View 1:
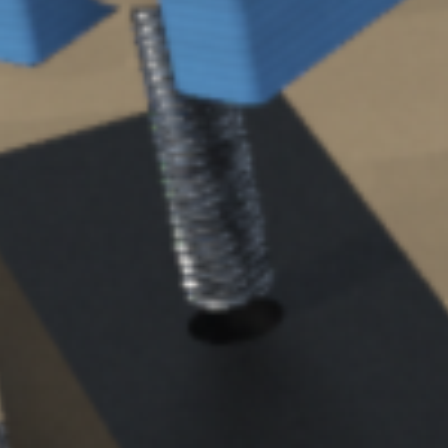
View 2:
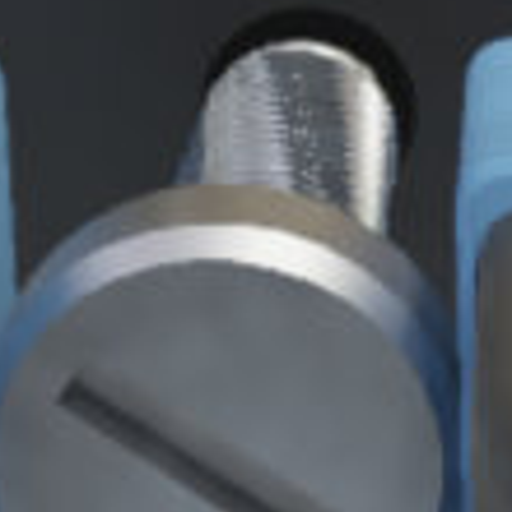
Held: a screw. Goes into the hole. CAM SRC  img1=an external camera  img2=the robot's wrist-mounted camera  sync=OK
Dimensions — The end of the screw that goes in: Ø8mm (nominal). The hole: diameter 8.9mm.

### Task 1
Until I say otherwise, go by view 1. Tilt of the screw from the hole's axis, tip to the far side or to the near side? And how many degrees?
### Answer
0 degrees
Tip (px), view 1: (231, 289)
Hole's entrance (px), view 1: (236, 320)
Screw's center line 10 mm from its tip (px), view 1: (211, 192)
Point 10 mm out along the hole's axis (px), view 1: (216, 223)
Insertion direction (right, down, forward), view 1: [0.11, 0.87, 0.48]
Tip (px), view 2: (299, 133)
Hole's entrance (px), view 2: (308, 112)
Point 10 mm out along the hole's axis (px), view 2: (291, 181)
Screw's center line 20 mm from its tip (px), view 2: (261, 289)
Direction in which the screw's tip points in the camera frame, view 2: [-0.01, -0.29, 0.96]
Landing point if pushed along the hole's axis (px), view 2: (304, 112)
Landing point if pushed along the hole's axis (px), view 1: (237, 320)
